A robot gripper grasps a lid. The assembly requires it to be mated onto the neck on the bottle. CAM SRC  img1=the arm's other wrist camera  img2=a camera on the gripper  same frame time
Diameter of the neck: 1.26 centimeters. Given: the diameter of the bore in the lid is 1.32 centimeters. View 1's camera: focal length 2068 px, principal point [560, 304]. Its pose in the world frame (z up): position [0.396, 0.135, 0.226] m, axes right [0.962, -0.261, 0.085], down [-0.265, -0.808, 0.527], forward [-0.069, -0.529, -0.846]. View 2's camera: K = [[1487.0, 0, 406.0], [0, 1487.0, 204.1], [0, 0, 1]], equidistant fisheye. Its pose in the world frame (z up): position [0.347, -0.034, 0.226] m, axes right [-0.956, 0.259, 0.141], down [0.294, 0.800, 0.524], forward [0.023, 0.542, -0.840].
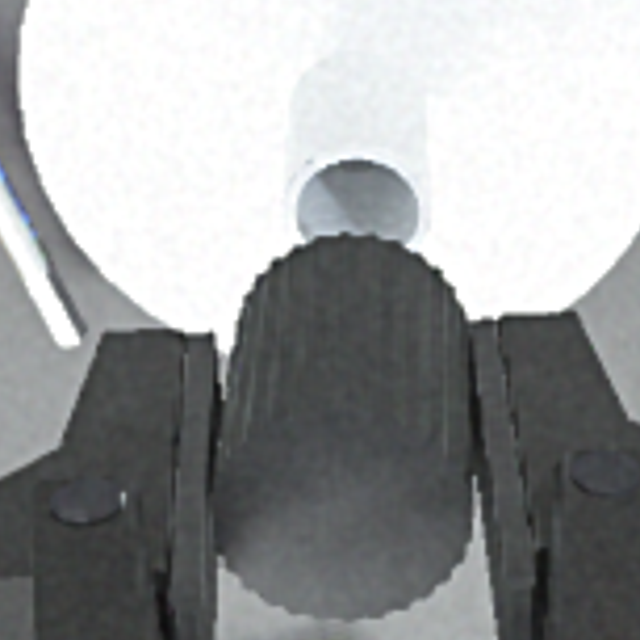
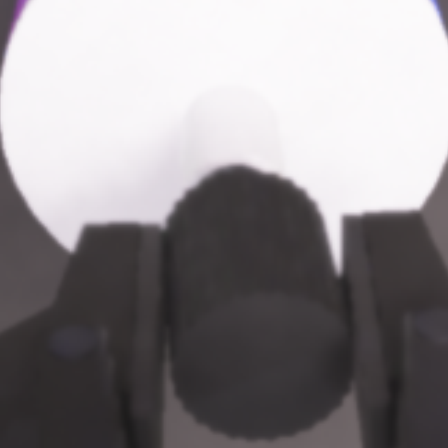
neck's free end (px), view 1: [357, 214]
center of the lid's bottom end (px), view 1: [353, 334]
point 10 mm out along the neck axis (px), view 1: [357, 277]
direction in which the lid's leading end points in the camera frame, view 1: [-0.05, -0.53, 0.85]
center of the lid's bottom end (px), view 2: [244, 239]
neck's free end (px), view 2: [235, 201]
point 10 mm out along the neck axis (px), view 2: [239, 247]
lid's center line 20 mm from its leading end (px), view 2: [261, 350]
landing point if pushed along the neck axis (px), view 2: [238, 177]
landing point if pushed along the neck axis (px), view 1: [353, 247]
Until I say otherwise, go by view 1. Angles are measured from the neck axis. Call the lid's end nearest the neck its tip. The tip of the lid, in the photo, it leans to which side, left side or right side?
right
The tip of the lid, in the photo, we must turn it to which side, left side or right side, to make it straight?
left
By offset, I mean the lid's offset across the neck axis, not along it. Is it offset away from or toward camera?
Away
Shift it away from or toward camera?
Toward
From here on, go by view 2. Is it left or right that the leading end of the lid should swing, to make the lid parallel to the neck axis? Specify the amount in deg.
right, 2 degrees
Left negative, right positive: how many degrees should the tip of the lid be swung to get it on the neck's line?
2°
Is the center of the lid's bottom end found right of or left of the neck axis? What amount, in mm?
right, 0.5 mm
